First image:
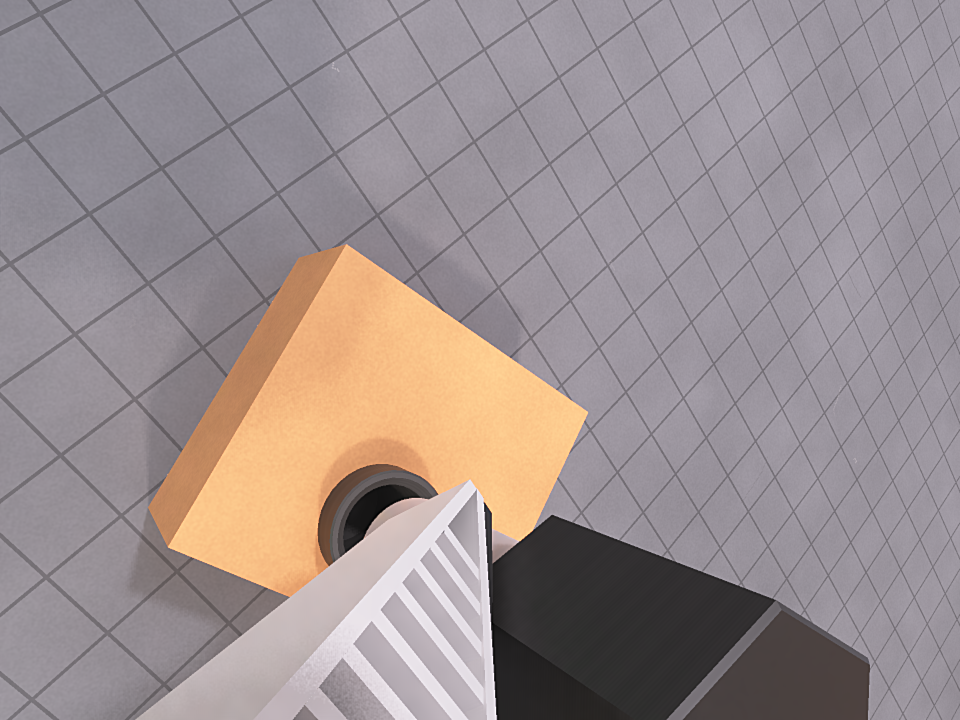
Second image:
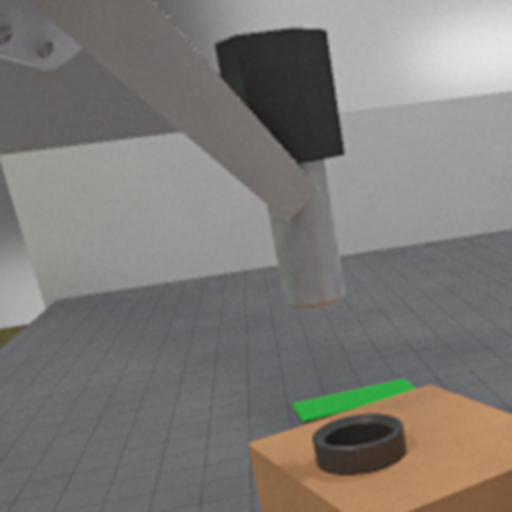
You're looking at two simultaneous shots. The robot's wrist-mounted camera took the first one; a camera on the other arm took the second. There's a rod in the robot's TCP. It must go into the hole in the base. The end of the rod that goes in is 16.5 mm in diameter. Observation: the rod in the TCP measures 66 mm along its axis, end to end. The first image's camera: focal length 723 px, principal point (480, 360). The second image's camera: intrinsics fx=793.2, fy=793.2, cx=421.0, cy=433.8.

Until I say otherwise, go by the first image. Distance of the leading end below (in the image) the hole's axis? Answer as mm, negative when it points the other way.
-8
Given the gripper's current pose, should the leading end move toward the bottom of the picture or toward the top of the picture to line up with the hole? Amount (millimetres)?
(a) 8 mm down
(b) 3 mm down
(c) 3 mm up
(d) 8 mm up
a
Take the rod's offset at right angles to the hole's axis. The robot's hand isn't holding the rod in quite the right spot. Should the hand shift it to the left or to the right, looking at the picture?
It should shift it to the right.
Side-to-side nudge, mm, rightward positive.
12 mm
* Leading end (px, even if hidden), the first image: (407, 550)
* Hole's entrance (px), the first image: (391, 533)
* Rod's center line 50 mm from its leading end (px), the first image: (632, 693)
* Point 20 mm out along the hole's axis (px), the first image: (436, 561)
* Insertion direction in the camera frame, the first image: [-0.50, -0.04, 0.86]
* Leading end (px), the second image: (315, 302)
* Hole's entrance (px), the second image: (357, 429)
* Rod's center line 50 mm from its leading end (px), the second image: (282, 104)
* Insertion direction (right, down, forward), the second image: [0.12, 0.92, 0.37]
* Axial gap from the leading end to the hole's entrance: 34 mm
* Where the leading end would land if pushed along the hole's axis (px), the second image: (335, 417)
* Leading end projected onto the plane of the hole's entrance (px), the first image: (334, 503)
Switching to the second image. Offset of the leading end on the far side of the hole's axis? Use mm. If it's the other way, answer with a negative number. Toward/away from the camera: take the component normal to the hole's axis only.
13
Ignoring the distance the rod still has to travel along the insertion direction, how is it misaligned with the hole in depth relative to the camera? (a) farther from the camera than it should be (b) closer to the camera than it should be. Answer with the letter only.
a
